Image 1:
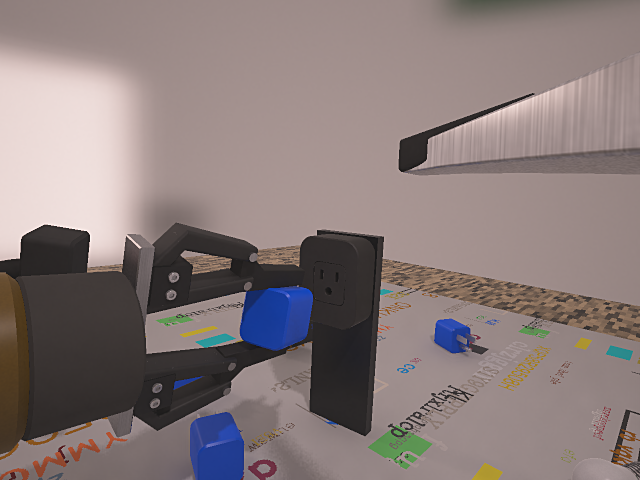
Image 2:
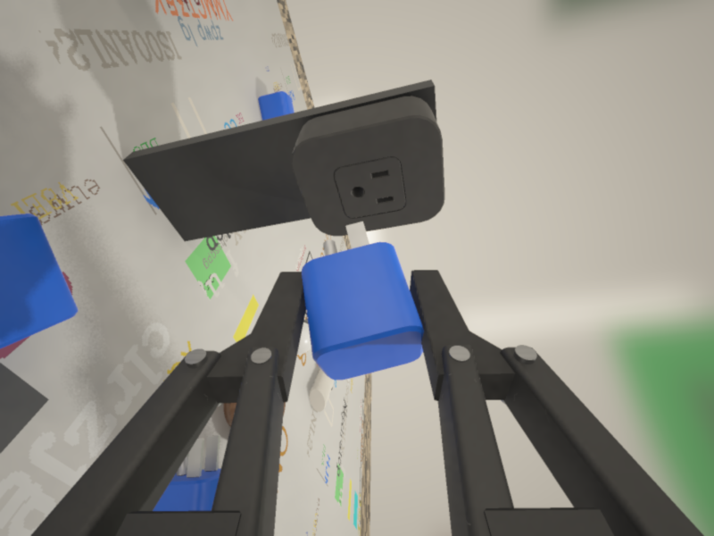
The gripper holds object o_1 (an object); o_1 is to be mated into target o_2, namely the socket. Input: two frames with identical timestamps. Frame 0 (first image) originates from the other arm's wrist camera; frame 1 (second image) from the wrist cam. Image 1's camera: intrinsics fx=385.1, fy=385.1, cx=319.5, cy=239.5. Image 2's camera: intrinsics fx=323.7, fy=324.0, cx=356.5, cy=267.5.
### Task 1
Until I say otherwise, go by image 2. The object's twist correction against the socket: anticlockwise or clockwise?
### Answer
The twist correction is anticlockwise.

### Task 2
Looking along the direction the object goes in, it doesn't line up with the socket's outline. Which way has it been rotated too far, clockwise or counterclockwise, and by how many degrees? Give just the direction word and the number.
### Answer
clockwise 3

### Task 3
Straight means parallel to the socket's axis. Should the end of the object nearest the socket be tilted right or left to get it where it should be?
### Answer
right

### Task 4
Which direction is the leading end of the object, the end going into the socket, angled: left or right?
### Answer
left

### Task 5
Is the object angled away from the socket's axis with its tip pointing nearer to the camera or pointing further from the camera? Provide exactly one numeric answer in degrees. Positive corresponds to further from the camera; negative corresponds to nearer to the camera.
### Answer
-10

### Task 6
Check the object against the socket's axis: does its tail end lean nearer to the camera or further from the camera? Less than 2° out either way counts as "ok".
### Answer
Further

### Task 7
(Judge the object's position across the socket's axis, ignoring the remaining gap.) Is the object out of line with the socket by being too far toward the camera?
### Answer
No

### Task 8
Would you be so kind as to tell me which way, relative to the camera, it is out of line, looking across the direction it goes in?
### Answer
Away from the camera
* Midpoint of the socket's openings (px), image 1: (328, 283)
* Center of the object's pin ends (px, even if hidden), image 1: (300, 308)
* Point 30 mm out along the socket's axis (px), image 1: (302, 291)
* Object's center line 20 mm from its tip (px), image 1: (286, 311)
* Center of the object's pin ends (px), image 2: (344, 239)
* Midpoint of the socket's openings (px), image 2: (370, 189)
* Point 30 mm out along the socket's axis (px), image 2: (372, 231)
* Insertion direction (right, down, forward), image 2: [0.02, -0.69, 0.72]
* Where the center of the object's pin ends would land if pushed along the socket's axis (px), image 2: (347, 194)
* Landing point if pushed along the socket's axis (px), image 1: (328, 298)

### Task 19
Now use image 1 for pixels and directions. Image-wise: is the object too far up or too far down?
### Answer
Too far down

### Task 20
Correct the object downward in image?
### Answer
No
